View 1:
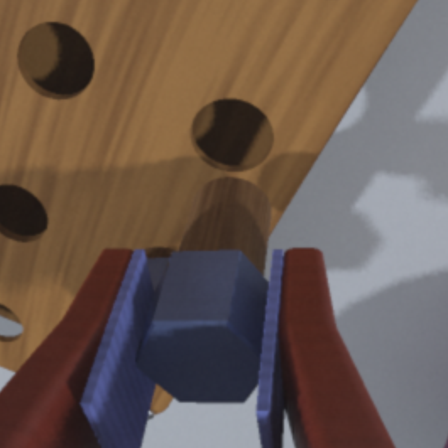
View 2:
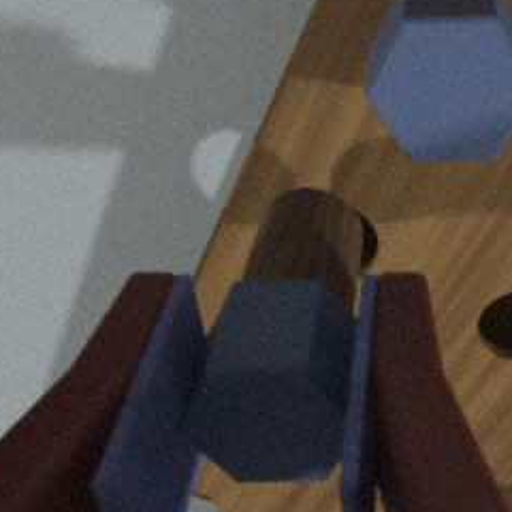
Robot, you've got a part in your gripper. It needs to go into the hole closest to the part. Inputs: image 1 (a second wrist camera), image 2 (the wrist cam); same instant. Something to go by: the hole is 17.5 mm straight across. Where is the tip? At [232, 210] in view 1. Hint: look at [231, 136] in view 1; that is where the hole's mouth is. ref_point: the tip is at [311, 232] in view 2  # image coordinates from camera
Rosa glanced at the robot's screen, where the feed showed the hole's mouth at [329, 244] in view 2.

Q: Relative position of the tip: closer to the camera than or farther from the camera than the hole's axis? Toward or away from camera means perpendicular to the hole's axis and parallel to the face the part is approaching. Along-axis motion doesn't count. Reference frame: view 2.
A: Closer
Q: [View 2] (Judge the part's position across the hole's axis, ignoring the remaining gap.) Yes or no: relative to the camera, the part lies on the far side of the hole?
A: No
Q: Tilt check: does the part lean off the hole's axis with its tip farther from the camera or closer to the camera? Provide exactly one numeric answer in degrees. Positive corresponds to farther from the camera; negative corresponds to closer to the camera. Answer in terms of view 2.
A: 0
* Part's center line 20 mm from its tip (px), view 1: [218, 276]
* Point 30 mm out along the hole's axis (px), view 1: [208, 222]
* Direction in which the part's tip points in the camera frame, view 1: [0.00, -0.64, 0.77]
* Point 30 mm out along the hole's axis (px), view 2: [307, 362]
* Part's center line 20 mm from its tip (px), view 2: [294, 315]
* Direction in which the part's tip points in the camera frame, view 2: [0.00, -0.62, 0.79]
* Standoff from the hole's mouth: 11.7 mm
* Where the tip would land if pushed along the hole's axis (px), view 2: [320, 192]
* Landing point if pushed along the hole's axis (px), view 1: [238, 179]
